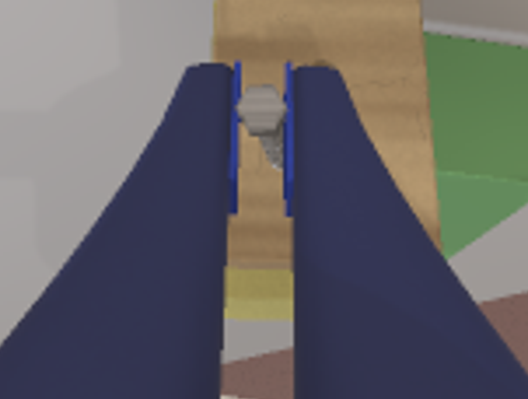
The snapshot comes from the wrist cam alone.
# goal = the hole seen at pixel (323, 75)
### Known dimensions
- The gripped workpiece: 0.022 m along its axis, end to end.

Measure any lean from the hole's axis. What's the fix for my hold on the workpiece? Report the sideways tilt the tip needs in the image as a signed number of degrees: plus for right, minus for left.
-6°

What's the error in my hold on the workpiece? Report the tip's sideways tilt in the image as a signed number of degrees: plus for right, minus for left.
6°

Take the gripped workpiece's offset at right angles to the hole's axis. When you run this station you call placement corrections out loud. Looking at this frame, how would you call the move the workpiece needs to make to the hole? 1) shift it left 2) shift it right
2

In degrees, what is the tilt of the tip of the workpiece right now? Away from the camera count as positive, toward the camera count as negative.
+8°

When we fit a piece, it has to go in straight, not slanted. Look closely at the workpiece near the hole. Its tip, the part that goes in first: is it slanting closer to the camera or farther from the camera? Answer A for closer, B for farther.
B

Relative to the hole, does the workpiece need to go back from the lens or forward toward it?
Back from the lens, 14.8 mm.

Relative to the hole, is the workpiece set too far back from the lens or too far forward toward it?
Too far forward toward the lens, 14.8 mm.
